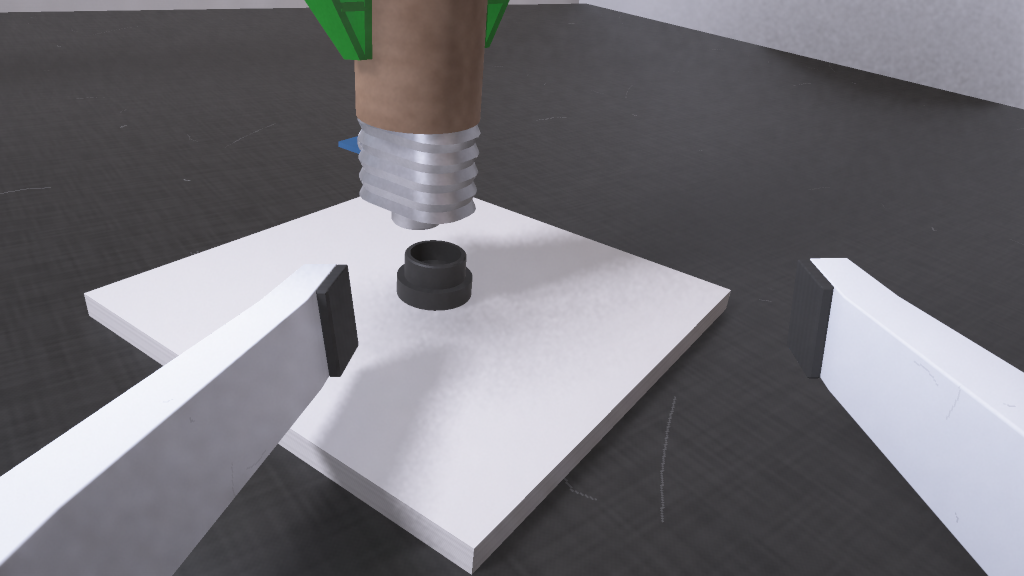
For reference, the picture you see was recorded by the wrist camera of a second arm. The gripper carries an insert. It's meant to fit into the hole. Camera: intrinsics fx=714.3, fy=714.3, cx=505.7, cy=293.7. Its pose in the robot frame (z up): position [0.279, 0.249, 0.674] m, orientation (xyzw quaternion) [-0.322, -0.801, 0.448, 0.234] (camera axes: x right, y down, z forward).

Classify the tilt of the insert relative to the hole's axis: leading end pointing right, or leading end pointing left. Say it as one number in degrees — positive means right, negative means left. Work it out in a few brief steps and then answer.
Leading end at [416, 219]
50 mm back along its center line: [420, 18]
If it were straight, that would be at [422, 18]
The difference has a component of 2.1 px left
At about 4.43 px/mm, that's 2.1 / 4.43 = 0.5 mm
Its rear end leans asin(0.5 / 50) = 1° that way, so its leading end points right
=> 1
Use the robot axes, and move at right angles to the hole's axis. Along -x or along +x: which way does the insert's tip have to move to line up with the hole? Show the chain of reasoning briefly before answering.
Move right ≈ 5.3 mm, along [-0.74, 0.67, 0.00]
Move to the far side ≈ -2.1 mm, along [-0.67, -0.74, 0.00]
x: 5.3 × -0.74 + -2.1 × -0.67 = -2.5 mm
=> -x
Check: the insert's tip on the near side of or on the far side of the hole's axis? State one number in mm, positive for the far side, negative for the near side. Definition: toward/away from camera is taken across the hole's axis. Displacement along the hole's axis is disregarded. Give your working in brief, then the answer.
Leading end at [416, 219], hole at [435, 252]
Gap along the axis ≈ 8.4 mm
Pushed straight in, it lands at [416, 248]
Its miss has a component of 3.5 px to the far side
Scale that way ≈ 1.66 px/mm
Offset = 3.5 / 1.66 = 2.1 mm
=> 2.1
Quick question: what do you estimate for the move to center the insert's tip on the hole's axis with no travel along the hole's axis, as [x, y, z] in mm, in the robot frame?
[-2.5, 5.1, 0.0]
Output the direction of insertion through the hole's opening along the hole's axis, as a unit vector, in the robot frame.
[0.00, 0.00, -1.00]
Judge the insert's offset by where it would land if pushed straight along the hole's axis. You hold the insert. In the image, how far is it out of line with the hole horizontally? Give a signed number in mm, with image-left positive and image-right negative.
+5.3 mm
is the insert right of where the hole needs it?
no
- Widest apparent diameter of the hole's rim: 51 px
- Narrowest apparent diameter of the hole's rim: 23 px
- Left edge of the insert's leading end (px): [392, 218]
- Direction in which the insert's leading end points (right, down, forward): [-0.08, 0.86, 0.50]
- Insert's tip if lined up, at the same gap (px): [437, 224]
